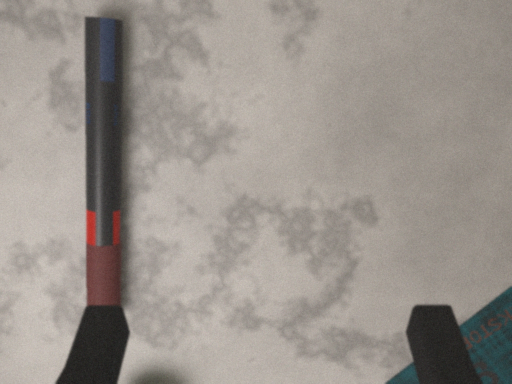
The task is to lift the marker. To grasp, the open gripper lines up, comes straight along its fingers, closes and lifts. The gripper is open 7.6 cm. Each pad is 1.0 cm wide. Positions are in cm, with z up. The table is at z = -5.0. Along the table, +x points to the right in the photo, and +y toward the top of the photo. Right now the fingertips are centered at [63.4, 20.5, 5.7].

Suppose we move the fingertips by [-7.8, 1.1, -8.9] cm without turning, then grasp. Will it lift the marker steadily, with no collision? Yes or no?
No
